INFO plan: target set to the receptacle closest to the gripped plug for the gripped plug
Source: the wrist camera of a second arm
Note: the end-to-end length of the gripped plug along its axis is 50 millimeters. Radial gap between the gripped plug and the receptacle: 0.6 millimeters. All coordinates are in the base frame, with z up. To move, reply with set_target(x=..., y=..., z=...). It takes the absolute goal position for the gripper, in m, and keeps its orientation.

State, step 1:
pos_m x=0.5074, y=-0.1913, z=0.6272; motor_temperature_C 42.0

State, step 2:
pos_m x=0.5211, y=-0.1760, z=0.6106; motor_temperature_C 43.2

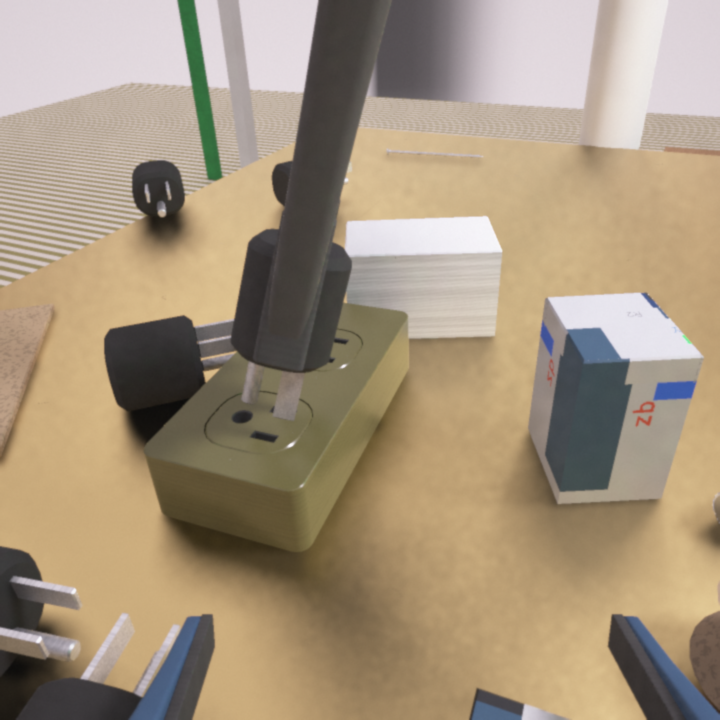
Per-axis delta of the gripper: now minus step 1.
x=0.0137, y=0.0153, z=-0.0166
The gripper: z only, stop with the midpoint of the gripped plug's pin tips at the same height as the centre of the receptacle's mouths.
set_target(x=0.5211, y=-0.1760, z=0.6040)
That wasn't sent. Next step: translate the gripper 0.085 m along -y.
set_target(x=0.5211, y=-0.2610, z=0.6106)
